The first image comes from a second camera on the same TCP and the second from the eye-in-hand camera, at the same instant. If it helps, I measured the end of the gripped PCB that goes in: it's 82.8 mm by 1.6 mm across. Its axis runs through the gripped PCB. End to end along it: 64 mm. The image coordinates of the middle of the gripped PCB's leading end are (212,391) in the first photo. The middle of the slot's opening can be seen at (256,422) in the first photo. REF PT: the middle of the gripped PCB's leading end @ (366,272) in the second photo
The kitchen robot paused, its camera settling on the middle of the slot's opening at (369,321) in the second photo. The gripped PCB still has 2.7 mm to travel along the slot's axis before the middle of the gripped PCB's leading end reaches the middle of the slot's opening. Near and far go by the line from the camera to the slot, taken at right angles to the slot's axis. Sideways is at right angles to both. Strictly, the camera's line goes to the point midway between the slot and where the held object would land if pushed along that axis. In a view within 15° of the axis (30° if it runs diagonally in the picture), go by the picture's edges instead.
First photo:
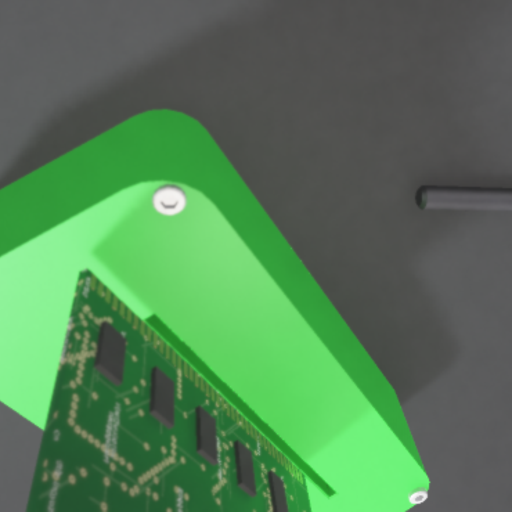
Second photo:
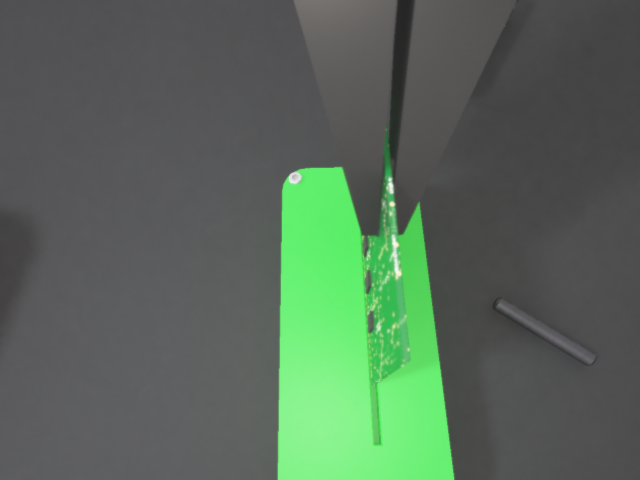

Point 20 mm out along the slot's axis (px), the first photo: (267,501)
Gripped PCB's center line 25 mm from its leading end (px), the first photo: (219,500)
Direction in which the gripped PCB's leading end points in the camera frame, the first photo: [-0.27, -0.49, 0.83]
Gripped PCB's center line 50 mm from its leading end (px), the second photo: (383,215)
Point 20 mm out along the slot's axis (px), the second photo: (375,308)
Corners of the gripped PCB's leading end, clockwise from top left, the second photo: (358,184), (362,184), (375,379), (370,379)
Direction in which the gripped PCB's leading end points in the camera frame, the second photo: [0.00, 0.39, 0.92]
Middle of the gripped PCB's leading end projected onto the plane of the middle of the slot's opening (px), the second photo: (365,274)
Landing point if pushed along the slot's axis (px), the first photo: (211,381)
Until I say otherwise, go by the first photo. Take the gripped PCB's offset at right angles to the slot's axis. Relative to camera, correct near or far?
Far
